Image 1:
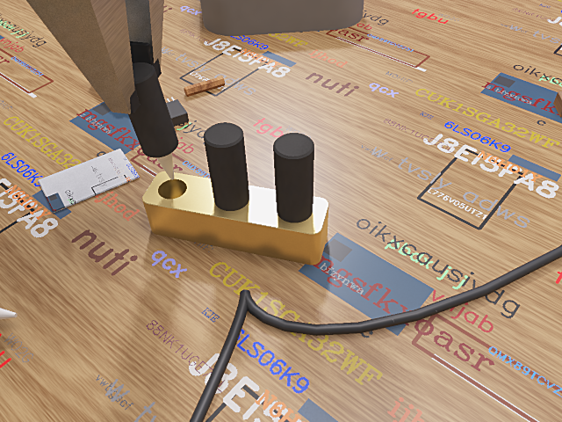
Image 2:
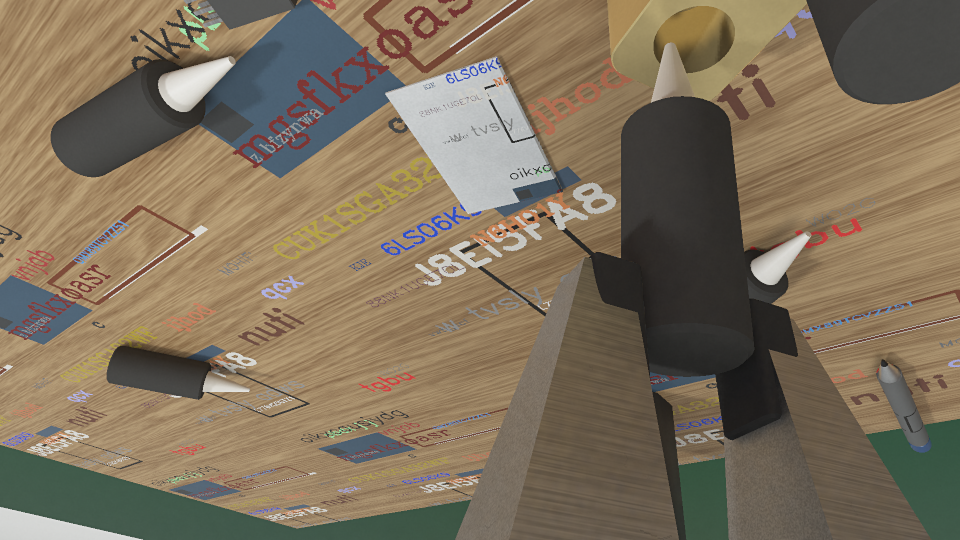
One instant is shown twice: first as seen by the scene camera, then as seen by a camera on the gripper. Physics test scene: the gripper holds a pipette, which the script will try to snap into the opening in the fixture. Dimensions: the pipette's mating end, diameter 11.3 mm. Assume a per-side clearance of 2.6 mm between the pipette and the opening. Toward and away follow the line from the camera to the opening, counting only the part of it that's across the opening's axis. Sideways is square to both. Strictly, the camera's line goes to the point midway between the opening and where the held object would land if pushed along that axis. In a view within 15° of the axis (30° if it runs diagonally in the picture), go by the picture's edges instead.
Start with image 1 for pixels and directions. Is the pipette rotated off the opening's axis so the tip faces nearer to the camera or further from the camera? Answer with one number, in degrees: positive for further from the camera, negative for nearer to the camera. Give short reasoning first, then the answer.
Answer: If it were straight, the pipette would be seen about 49° from end-on
It's seen about 52° from end-on
Its tail end leans 52 - 49 = 3° further from the camera, so its tip points nearer to the camera
Answer: -3
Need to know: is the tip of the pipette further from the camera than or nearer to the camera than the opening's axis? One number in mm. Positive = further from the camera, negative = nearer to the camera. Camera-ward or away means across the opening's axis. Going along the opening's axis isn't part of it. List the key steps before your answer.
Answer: Image 1: tip at (172, 178), opening at (172, 188)
Image 2: tip at (670, 46), opening at (693, 41)
Let g be the gap along the axis, d the offset away from image 1's camera, and s the offset to the right in image 1
s ≈ 1.4 mm
In image 1 it looks 5.8 mm out along the axis: 0.74 g + 0.67 d = 5.8
In image 2 it looks -4.7 mm across the axis (right is positive): -0.97 d + 0.26 s = -4.7
Solving: g = 3.1 mm, d = 5.2 mm
Answer: 5.2
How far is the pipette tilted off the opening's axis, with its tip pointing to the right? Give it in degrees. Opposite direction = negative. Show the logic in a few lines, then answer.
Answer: Tip at (172, 178)
50 mm back along its center line: (146, 105)
If it were straight, that would be at (155, 106)
The difference has a component of 8.8 px to the left
At about 2.0 px/mm, that's 8.8 / 2.0 = 4.4 mm
Its tail end leans asin(4.4 / 50) = 5° that way, so its tip points to the right
Answer: 5
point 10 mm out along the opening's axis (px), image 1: (169, 176)
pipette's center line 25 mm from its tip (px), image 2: (674, 138)
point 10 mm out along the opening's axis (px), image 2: (699, 71)
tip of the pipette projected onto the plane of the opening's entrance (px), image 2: (668, 37)
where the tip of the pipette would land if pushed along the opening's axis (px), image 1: (173, 182)
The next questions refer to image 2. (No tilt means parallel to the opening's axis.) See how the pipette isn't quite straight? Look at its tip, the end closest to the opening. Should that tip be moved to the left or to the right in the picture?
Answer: Left
